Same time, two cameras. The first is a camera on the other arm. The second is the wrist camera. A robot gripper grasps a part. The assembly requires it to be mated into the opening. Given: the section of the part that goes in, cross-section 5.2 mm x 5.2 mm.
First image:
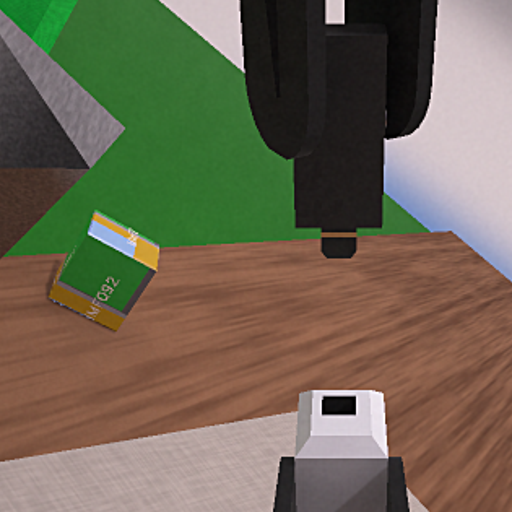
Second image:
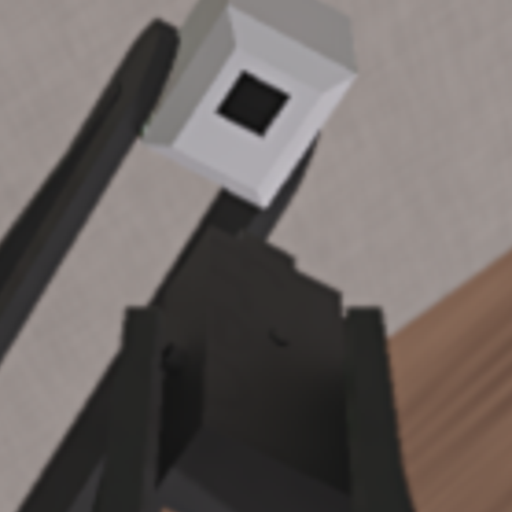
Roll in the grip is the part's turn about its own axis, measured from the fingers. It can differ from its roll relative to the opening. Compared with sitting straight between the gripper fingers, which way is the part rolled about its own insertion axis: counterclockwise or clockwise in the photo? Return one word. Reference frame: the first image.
clockwise
